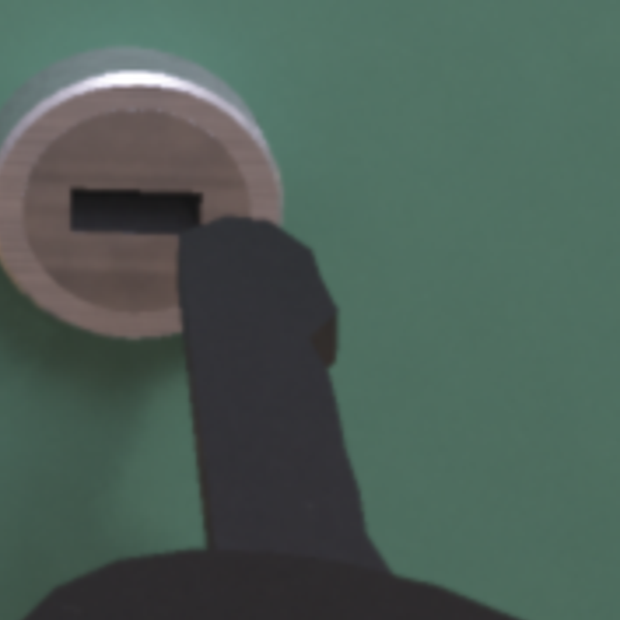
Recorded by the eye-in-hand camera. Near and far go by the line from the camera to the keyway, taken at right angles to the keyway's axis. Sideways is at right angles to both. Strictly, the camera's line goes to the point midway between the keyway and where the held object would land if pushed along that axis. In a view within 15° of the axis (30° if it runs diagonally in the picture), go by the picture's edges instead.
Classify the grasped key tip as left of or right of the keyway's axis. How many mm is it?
Right, 5 mm
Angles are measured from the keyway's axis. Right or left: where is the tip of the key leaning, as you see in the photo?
right
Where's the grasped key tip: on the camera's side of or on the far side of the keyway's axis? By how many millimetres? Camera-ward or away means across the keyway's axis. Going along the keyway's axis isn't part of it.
Camera's side, 3 mm
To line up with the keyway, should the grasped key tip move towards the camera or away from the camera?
Away
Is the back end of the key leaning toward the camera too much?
Yes
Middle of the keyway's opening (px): x=135, y=211
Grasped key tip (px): x=246, y=241
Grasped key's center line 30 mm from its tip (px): x=308, y=577
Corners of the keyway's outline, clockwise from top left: x=70, y=187, x=202, y=191, x=200, y=236, x=69, y=231
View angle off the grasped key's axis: 26°
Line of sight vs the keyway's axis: 32°
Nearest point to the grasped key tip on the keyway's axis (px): x=170, y=312
